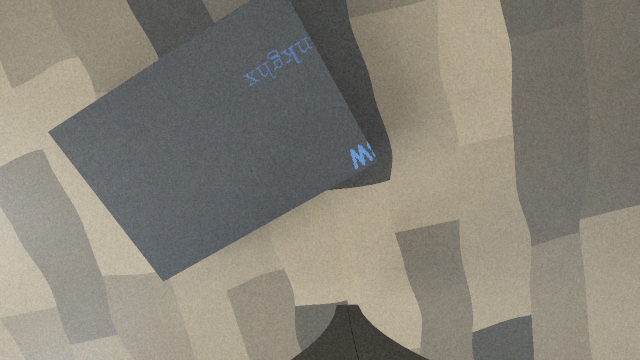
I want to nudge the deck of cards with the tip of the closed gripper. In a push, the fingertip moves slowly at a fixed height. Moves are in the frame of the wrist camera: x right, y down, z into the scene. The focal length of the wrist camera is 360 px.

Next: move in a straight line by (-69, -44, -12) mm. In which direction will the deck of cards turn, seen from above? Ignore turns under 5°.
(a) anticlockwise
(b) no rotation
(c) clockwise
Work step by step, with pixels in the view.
The push goes from (347, 311) to (141, 189).
In the view, it goes mostly left.
The center of mass is at (222, 142).
The push's line passes below the center of mass.
Pushing left, below the center of mass, turns it clockwise.
Answer: c
